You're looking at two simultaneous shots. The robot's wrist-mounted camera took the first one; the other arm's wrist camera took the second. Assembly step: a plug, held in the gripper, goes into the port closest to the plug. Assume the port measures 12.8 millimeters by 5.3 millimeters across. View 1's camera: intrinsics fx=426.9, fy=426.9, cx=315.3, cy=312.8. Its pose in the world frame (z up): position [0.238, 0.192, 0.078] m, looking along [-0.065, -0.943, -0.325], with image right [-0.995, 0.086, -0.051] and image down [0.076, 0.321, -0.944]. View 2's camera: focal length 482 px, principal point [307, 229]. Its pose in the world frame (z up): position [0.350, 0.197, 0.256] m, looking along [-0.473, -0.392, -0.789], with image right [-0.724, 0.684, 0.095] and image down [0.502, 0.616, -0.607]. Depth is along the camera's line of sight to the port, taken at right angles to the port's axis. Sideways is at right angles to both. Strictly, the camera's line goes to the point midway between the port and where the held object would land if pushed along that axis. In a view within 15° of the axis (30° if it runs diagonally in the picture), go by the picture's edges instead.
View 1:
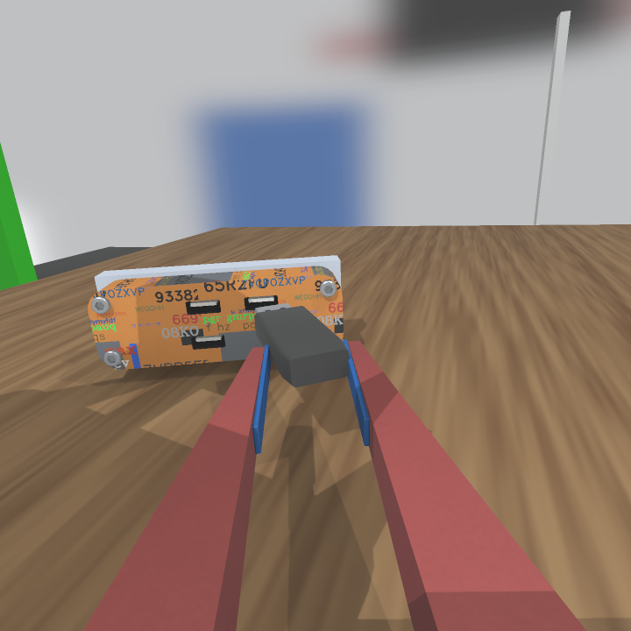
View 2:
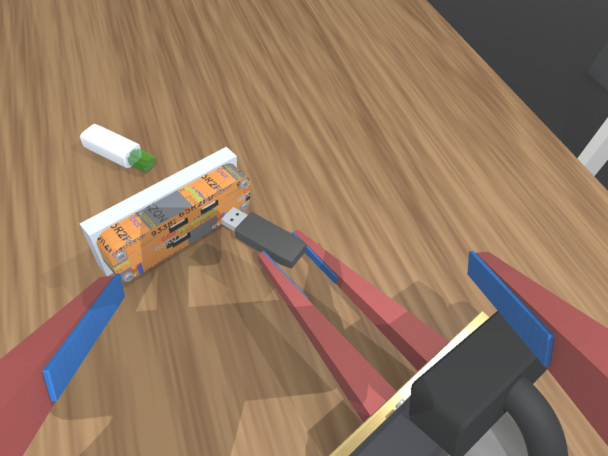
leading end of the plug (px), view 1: [272, 311]
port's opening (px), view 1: [261, 302]
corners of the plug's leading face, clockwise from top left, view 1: [254, 307], [287, 302], [288, 314], [256, 319]
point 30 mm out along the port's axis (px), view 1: [258, 331]
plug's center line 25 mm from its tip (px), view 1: [291, 333]
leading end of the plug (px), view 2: [227, 215]
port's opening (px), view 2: [209, 207]
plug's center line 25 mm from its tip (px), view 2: [261, 234]
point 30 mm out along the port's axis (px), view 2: [241, 238]
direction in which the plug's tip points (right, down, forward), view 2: [-0.84, -0.47, 0.27]
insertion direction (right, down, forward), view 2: [-0.68, -0.62, 0.39]
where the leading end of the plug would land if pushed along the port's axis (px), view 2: [215, 203]
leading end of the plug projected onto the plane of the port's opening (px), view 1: [272, 301]
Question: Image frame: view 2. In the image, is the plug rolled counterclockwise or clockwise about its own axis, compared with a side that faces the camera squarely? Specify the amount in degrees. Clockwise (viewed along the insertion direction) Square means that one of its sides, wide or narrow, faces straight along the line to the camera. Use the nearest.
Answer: 32° clockwise
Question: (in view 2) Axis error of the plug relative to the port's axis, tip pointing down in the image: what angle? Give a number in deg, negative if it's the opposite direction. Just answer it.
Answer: 13
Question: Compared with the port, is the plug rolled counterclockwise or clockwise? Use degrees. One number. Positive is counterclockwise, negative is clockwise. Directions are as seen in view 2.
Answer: 0
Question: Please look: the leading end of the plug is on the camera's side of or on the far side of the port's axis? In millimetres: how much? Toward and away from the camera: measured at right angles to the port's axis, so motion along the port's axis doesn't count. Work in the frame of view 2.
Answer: 1.7 mm to the far side
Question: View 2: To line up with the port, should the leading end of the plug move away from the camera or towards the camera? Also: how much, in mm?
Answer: 1.7 mm towards
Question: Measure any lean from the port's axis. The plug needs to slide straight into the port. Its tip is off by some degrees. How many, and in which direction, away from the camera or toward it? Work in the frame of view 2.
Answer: 5 degrees, toward the camera.
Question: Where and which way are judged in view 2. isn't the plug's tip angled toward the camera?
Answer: yes
